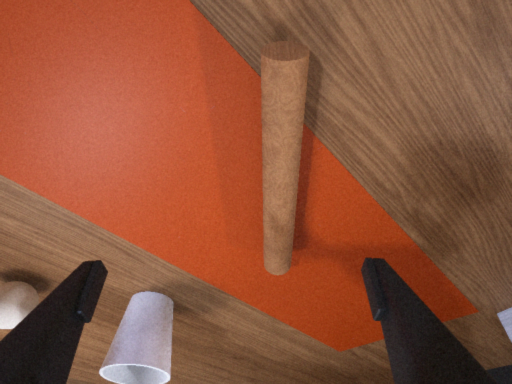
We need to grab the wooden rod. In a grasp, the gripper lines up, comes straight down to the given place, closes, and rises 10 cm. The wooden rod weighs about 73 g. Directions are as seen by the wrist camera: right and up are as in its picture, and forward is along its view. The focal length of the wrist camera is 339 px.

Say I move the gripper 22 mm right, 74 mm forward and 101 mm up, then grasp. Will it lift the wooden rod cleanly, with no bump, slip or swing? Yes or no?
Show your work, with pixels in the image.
Open fingertips: (200, 62) and (360, 59)
Their height above the table: 12 mm
Way in: clear.
The fingers overlap it by 15 mm from their tips.
Width at the pads: 26 mm
Once gripped, the pads press on it head-on.
Weight: about 73 g
Center of mass: (280, 187), 99 mm horizontally from the middle of where it's gripped
The pads can hold that.
Answer: Yes

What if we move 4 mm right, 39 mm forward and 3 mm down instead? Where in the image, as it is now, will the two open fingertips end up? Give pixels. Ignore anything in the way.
(151, 254) and (345, 252)

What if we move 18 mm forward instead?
(124, 255) and (348, 252)

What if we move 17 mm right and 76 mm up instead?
(152, 52) and (410, 47)

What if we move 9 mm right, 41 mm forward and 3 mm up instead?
(162, 241) and (354, 239)

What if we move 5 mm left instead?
(91, 265) and (348, 263)

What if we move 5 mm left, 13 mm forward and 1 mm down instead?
(108, 262) and (340, 260)

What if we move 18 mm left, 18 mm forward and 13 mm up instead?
(80, 223) and (302, 221)
